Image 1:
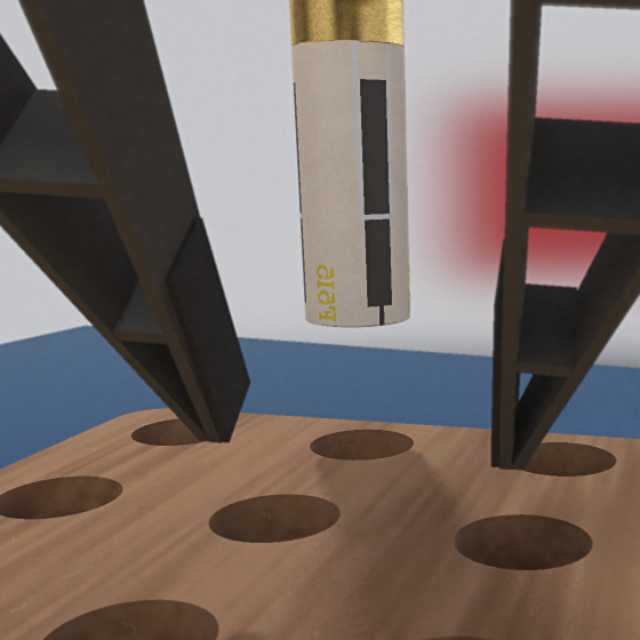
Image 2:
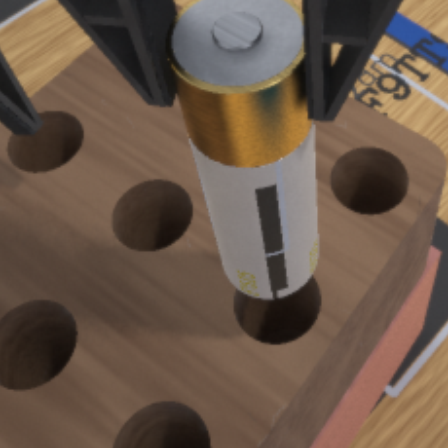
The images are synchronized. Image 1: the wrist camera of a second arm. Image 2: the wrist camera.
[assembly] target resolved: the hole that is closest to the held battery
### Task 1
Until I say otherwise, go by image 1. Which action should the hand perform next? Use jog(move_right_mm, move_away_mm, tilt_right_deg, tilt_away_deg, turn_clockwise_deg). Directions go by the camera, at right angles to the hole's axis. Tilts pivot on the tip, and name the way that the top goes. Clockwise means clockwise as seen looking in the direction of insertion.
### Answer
jog(-0.1, -0.1, 0, 0, 0)
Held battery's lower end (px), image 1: [358, 319]
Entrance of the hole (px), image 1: [362, 443]
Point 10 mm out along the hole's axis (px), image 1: [360, 397]
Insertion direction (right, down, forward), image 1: [0.01, 0.96, 0.26]
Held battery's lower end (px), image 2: [270, 253]
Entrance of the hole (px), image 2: [277, 300]
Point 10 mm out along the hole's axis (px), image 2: [274, 283]
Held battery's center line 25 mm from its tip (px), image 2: [261, 194]
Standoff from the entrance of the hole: 26 mm
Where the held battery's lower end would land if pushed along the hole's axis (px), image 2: [277, 301]
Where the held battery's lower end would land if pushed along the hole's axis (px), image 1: [362, 443]
